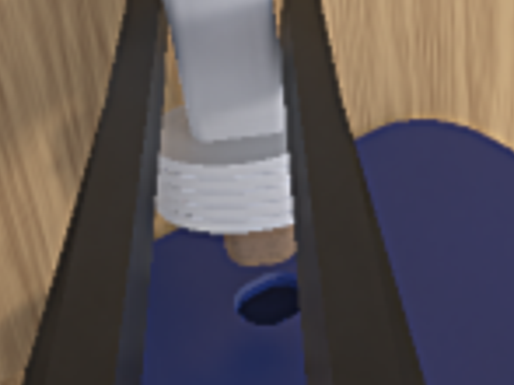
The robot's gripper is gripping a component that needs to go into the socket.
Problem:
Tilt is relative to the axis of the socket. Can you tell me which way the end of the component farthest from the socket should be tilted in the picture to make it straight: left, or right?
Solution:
Right
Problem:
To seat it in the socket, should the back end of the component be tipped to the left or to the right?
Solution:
right
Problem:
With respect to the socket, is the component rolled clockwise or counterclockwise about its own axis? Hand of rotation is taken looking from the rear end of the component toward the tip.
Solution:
Clockwise
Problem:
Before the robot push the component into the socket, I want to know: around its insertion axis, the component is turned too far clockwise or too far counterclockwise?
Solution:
Too far clockwise
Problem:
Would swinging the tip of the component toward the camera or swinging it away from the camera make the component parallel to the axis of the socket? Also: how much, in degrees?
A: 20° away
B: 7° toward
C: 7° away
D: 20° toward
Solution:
B
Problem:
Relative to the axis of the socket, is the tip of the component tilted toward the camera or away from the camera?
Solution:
Away
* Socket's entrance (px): [273, 297]
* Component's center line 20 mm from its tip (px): [244, 145]
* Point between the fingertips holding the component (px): [223, 7]
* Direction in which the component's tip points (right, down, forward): [0.15, 0.86, 0.49]
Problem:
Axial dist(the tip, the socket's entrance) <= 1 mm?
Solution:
No
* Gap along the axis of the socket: 10.6 mm
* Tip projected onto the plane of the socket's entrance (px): [263, 300]
